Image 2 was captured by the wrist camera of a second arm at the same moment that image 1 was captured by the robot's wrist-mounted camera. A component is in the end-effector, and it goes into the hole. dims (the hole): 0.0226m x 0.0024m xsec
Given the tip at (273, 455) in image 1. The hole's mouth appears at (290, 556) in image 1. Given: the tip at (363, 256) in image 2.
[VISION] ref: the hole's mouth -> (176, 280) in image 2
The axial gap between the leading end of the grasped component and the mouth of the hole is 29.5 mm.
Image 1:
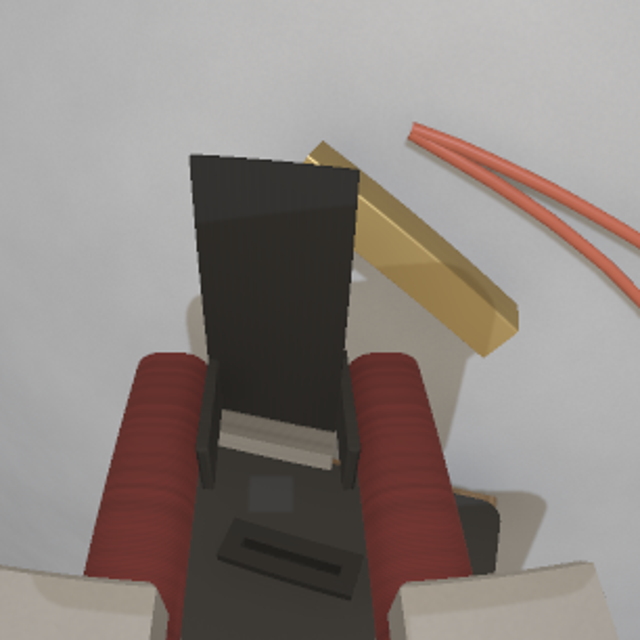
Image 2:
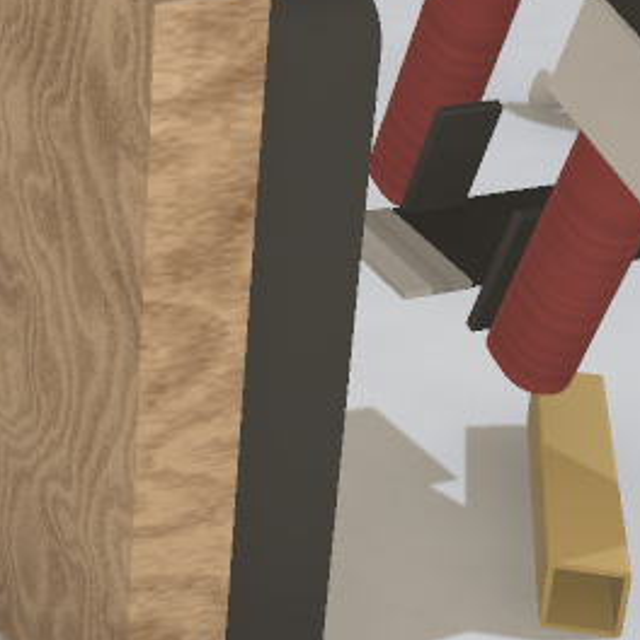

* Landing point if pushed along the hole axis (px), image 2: (159, 288)
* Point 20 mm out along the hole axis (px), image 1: (292, 506)
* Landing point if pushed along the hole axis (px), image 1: (274, 536)
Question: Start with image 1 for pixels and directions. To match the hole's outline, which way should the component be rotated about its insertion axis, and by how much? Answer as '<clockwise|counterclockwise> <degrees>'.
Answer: clockwise 4
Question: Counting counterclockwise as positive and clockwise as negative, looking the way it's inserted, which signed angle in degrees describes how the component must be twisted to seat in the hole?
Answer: -4°
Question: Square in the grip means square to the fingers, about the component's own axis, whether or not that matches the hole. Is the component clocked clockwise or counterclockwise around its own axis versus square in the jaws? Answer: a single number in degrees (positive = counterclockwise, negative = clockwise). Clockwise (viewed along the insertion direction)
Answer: -16
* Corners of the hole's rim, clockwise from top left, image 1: (244, 536), (341, 565), (338, 575), (240, 545)
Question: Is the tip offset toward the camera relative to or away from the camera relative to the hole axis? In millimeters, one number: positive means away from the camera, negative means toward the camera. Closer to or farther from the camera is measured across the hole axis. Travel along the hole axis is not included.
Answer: 5
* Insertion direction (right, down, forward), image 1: [0.00, 0.78, 0.62]
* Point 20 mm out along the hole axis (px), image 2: (319, 258)
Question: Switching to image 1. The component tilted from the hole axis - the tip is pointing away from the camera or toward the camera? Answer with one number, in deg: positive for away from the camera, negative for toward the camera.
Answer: 0
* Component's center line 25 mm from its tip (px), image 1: (272, 349)
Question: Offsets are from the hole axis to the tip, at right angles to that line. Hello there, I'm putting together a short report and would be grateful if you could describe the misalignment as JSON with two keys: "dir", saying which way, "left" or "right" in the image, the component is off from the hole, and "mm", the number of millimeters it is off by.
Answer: {"dir": "left", "mm": 4}
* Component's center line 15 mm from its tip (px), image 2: (461, 241)
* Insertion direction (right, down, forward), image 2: [-0.95, 0.13, -0.28]
